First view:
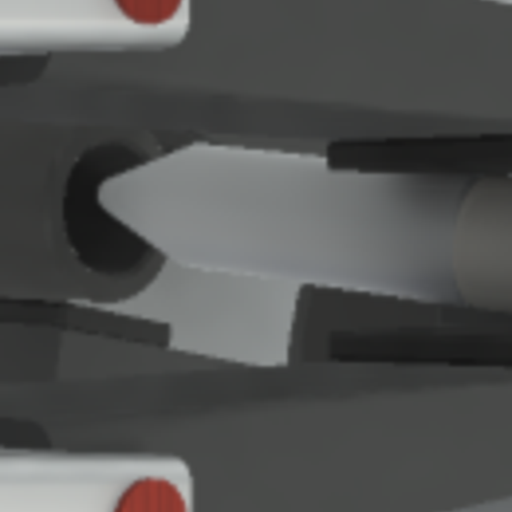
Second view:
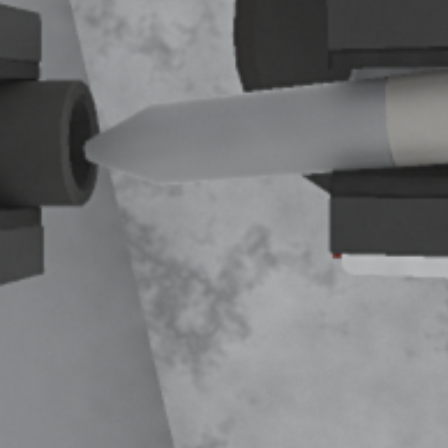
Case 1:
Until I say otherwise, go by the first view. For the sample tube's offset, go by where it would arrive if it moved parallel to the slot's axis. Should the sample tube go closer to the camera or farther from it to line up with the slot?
Farther
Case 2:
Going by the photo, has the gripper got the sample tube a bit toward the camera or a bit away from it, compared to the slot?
A bit toward the camera, 1 mm.
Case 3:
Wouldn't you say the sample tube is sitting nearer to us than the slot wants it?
Yes
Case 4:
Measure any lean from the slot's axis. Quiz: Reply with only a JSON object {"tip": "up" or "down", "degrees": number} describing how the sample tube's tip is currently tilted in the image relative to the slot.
{"tip": "up", "degrees": 5}
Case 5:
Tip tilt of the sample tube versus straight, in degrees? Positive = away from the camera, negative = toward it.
-5°
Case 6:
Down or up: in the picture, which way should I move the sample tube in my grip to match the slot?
down
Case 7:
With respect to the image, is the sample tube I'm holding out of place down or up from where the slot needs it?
up
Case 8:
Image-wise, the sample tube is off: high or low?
High
